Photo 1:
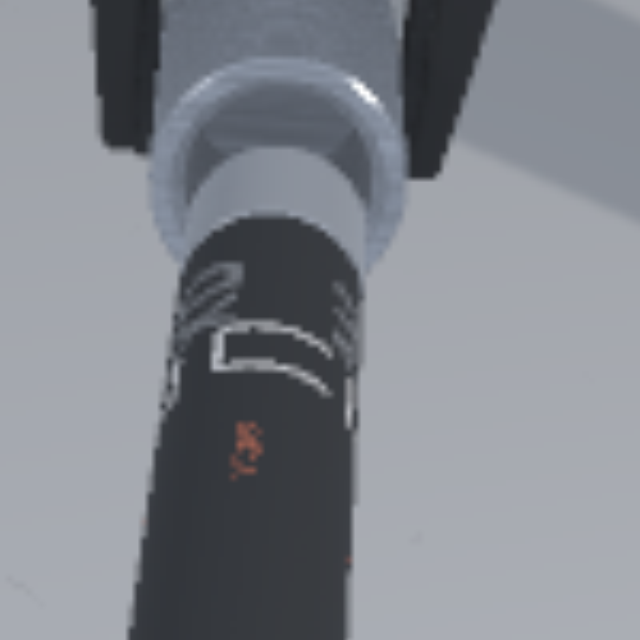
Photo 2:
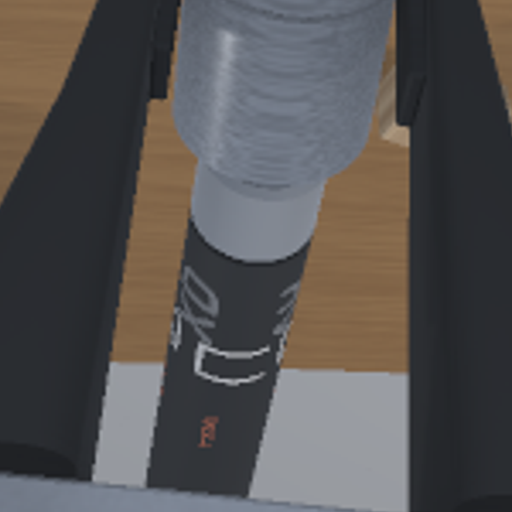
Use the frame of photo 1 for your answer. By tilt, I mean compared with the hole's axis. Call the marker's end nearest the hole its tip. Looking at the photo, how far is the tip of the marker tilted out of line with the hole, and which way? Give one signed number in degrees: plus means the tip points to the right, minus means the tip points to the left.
2°

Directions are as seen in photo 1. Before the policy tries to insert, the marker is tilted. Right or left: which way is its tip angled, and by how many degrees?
Right, 2 degrees

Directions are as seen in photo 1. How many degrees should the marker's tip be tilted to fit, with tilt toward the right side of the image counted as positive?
-2°

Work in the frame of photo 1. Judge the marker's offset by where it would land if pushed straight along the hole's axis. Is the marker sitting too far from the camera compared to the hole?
Yes

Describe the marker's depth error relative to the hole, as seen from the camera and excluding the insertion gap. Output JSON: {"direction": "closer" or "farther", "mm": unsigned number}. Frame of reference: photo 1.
{"direction": "farther", "mm": 1.1}

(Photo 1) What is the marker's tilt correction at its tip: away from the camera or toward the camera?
The tip needs 3° away from the camera.

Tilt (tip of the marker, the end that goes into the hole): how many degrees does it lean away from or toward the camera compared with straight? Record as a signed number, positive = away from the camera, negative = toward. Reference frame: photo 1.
-3°
